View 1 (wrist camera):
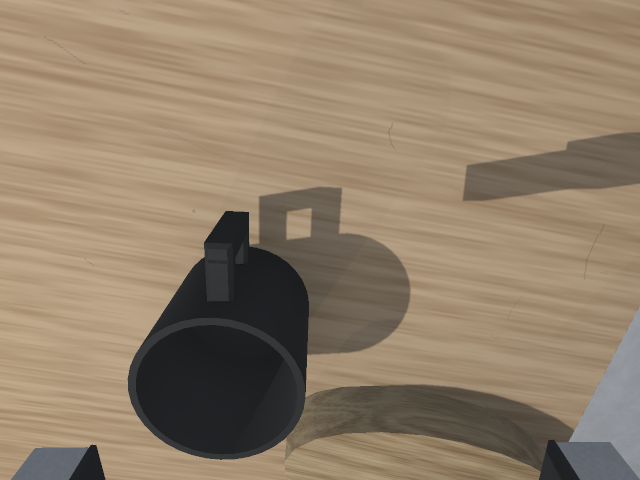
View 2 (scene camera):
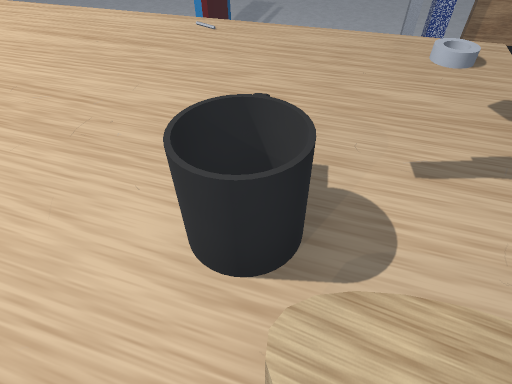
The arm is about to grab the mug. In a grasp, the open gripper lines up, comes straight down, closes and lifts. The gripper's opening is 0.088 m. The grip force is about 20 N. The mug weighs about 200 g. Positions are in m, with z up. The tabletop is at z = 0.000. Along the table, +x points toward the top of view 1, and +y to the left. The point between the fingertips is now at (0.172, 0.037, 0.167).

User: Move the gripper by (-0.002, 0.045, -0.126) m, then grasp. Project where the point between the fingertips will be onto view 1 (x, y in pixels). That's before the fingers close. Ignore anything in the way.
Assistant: (226, 248)

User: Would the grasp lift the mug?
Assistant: Yes
